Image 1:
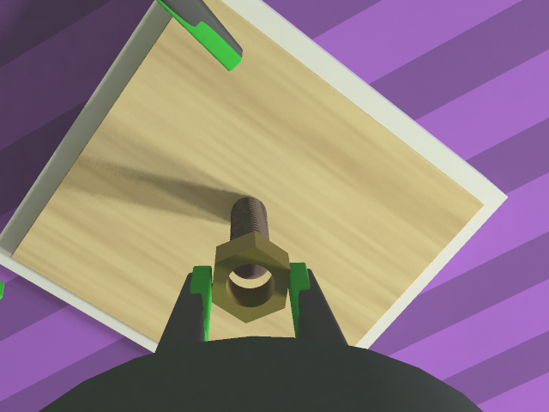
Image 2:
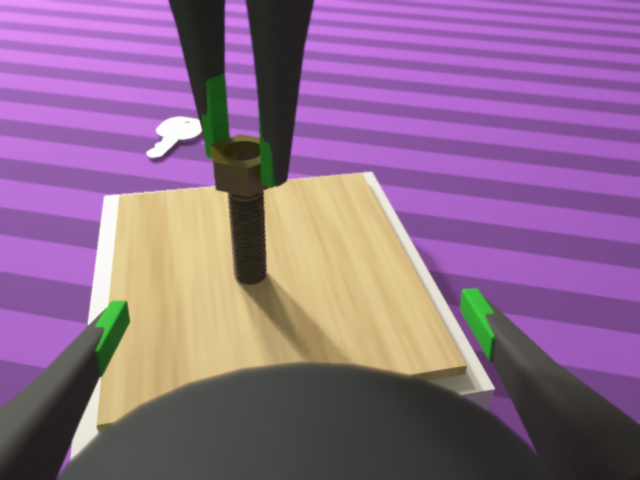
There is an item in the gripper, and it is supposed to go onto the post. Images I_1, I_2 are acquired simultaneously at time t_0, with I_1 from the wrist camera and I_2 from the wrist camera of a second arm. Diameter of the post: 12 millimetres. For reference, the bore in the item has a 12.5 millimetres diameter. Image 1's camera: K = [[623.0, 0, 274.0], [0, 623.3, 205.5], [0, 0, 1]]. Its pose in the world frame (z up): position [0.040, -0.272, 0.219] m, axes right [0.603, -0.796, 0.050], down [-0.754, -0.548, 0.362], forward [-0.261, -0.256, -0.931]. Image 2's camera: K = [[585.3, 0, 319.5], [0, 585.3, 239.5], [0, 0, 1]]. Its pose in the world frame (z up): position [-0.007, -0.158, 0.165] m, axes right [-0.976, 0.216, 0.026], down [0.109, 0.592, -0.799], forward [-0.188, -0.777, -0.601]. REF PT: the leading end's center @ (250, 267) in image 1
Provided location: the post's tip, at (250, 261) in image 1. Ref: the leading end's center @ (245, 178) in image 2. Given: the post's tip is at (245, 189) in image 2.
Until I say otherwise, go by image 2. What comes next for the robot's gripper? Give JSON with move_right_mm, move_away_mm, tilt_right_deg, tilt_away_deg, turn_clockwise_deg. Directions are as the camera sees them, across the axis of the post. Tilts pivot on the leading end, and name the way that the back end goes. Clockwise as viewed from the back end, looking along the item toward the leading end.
{"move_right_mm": -0.1, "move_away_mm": 0.1, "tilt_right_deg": 0, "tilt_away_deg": 0, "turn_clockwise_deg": 0}
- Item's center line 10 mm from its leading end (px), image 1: (250, 285)
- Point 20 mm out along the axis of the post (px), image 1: (251, 297)
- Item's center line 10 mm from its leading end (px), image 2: (243, 150)
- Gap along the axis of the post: 3.9 mm
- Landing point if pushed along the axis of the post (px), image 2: (245, 189)
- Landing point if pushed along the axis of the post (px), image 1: (249, 261)
